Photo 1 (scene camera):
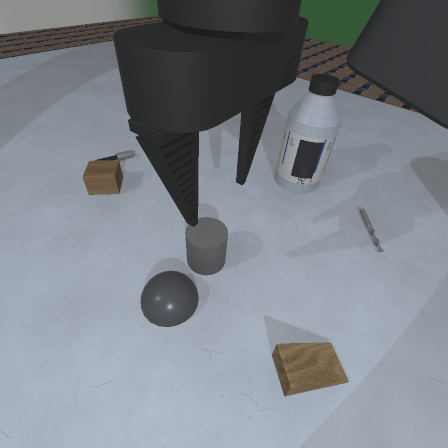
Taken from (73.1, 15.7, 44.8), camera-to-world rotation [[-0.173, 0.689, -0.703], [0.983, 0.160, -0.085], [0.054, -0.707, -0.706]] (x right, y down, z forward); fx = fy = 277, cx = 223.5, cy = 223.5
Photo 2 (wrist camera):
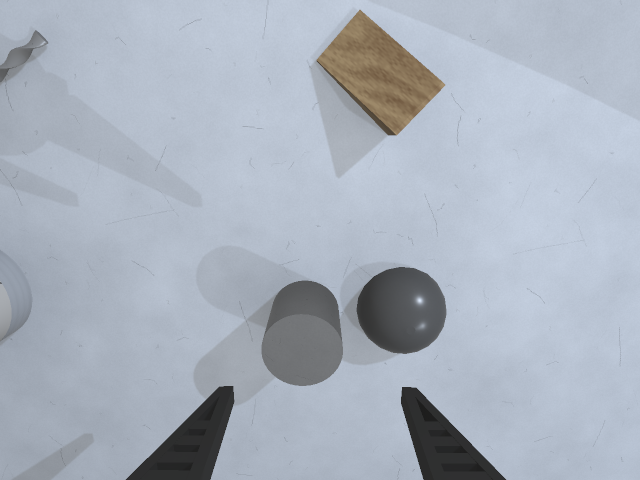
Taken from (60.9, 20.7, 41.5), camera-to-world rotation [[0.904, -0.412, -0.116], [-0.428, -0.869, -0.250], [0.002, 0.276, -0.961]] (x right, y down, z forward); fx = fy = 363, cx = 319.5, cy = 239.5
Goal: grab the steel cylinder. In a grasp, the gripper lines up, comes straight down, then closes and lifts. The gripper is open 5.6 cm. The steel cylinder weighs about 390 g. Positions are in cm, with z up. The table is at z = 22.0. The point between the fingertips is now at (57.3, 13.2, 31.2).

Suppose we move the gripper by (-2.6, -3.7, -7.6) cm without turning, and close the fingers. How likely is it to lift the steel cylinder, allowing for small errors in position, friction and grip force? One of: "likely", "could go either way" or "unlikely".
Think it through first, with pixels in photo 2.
Open fingertips: (255, 368) and (354, 369)
Their height above the table: 1.7 cm
Way in: clear.
Between the pads: nothing. They close 0.5 cm to the side of it.
Answer: unlikely
